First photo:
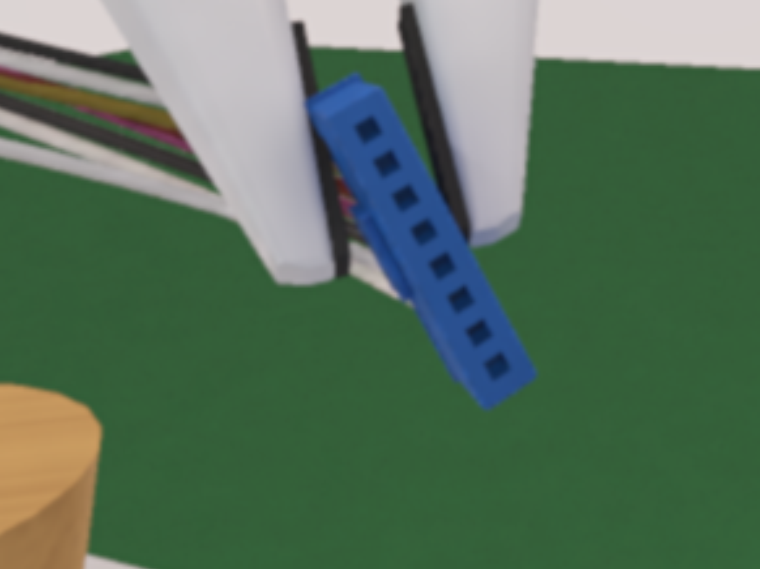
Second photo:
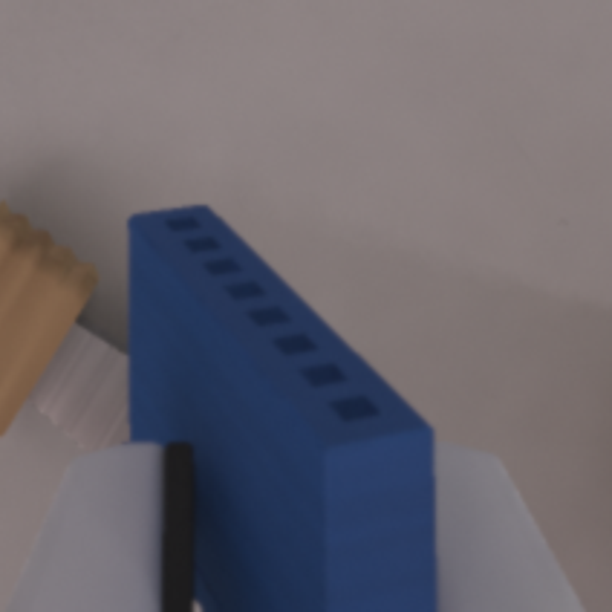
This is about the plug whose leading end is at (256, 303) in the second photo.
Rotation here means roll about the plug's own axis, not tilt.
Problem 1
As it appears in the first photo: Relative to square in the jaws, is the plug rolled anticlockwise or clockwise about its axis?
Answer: Anticlockwise
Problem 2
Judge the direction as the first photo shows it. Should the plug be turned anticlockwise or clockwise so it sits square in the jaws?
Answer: Clockwise
